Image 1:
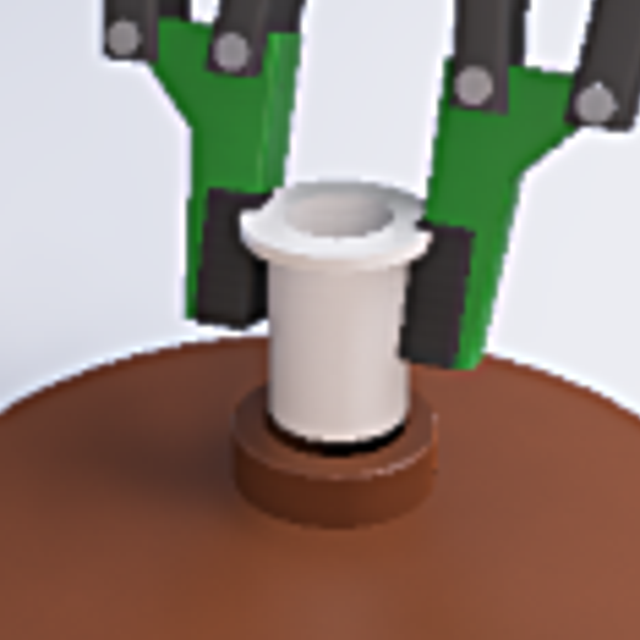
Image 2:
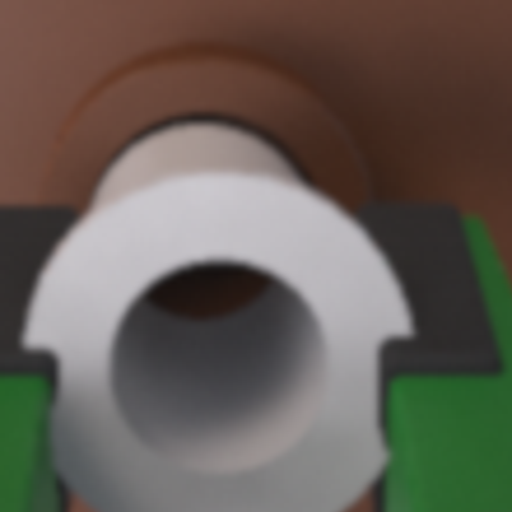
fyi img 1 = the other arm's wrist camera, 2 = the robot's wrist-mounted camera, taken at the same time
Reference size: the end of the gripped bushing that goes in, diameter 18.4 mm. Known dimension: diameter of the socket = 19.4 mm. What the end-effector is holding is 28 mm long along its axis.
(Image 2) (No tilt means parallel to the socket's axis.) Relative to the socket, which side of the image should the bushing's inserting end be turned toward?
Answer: Right
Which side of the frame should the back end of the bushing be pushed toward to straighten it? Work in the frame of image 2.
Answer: Left
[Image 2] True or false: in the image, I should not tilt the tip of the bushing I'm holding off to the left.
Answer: True
